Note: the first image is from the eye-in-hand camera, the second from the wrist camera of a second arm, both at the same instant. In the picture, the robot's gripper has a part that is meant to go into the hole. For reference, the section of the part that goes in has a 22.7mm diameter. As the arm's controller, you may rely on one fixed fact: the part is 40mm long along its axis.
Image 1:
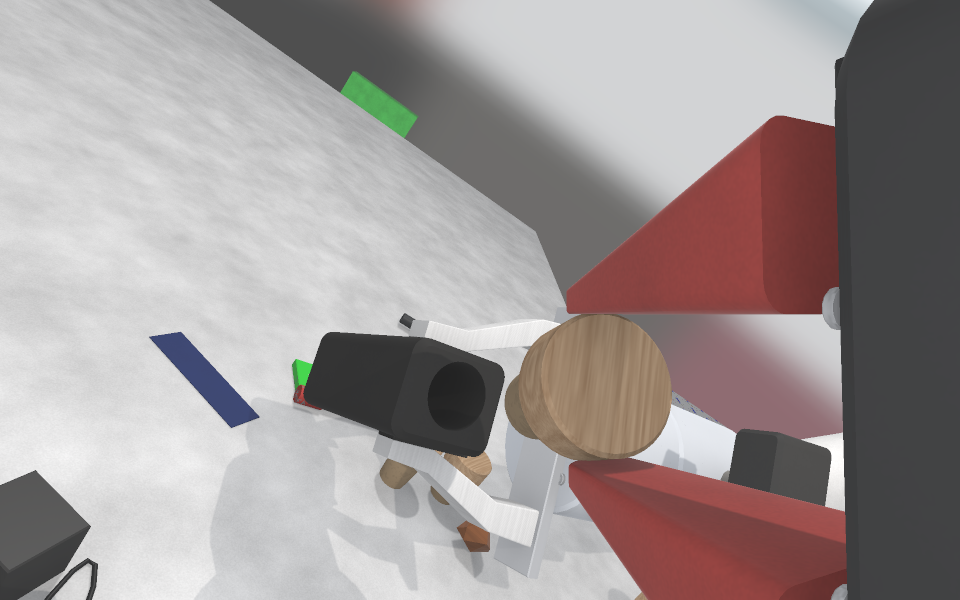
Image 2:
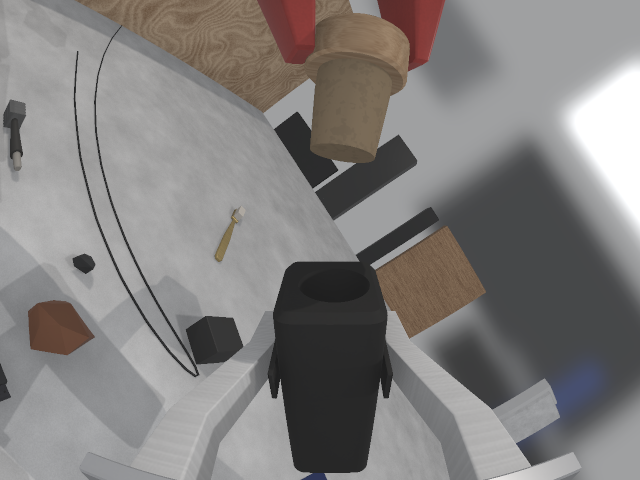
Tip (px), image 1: (536, 404)
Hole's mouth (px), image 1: (457, 396)
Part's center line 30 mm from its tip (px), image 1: (589, 388)
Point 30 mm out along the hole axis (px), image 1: (513, 408)
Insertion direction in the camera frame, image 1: [-0.57, 0.03, 0.82]
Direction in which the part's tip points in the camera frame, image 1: [-0.32, 0.29, 0.90]
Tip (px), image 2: (342, 153)
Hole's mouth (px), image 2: (334, 283)
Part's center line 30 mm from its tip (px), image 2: (356, 65)
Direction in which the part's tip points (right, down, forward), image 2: [-0.16, 0.99, 0.00]
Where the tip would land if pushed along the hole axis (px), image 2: (340, 281)
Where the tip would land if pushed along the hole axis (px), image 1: (456, 388)

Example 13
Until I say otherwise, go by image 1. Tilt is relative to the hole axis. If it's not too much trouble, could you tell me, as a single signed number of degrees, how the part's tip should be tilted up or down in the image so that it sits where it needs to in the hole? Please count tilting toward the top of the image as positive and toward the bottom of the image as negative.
+11.0°

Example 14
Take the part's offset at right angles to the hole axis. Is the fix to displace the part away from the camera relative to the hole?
Yes

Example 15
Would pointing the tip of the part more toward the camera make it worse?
No
